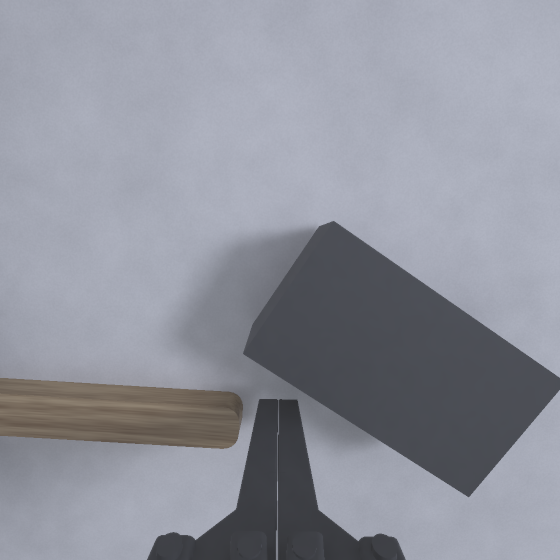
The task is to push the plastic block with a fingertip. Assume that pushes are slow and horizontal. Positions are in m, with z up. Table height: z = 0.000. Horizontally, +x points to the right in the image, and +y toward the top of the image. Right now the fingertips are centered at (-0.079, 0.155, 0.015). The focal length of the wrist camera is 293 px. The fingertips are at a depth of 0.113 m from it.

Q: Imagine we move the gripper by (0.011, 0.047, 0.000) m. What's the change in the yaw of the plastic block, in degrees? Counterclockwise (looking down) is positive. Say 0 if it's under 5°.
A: -34

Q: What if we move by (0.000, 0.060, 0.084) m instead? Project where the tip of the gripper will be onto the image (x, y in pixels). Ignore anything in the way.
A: (271, 338)

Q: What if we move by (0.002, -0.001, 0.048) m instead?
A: (283, 548)
